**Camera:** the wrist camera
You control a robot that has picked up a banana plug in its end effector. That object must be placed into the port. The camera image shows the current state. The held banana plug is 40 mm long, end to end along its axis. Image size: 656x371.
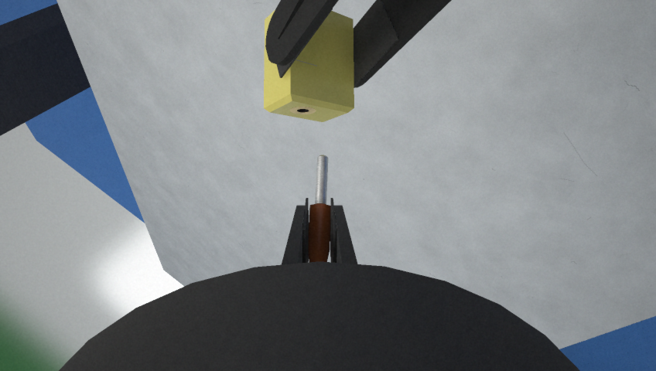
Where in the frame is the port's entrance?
(302, 110)
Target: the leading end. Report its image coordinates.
(322, 156)
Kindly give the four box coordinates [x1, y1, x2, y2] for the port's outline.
[296, 108, 309, 112]
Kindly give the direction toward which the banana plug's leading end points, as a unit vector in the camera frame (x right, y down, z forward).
[0.04, -0.97, 0.24]
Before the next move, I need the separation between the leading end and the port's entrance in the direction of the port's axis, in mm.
16.9
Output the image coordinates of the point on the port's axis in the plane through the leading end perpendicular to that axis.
(302, 156)
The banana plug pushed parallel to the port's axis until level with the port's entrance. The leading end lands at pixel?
(322, 109)
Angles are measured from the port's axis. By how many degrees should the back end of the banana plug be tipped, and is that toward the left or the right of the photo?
3°, toward the right.
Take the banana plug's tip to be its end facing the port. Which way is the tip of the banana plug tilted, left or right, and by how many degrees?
Right, 3 degrees
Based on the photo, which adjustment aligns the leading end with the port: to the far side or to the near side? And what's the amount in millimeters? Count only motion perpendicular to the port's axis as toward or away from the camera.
1.0 mm to the far side
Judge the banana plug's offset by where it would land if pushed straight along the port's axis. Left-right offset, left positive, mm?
-7.1 mm
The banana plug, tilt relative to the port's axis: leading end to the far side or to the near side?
far side
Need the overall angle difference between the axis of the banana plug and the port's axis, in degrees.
8
